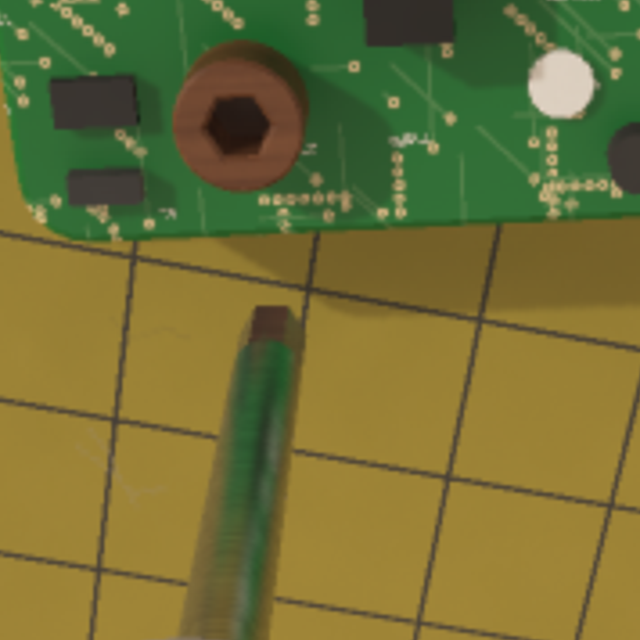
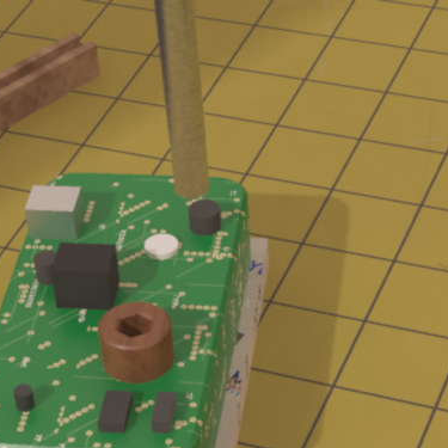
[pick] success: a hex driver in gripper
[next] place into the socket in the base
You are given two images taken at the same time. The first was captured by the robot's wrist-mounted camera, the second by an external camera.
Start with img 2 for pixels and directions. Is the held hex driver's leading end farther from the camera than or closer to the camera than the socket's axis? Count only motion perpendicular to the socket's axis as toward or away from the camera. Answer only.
Farther
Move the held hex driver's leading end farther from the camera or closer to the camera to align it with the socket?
Closer
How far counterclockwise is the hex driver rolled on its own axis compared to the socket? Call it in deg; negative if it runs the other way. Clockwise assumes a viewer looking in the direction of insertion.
-3
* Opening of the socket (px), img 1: x=238, y=128
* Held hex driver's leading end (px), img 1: x=273, y=332
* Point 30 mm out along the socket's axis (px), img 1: x=208, y=228
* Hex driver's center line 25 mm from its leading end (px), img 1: x=255, y=441
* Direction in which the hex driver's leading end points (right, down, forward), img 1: [-0.02, -0.52, 0.86]
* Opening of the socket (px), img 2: x=134, y=323
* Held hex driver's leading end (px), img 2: x=192, y=190
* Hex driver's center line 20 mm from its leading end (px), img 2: x=181, y=82
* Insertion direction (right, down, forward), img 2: [0.06, 0.72, 0.69]
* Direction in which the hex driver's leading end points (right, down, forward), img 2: [0.08, 0.73, 0.67]
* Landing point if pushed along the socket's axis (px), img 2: x=201, y=311
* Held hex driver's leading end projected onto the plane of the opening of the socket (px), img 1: x=291, y=240
